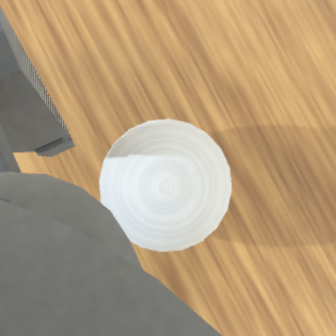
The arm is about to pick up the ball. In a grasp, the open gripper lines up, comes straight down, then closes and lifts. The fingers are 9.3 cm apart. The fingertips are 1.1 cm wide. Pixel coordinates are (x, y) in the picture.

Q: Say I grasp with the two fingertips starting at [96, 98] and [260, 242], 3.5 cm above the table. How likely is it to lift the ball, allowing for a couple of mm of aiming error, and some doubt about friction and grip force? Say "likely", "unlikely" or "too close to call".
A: likely
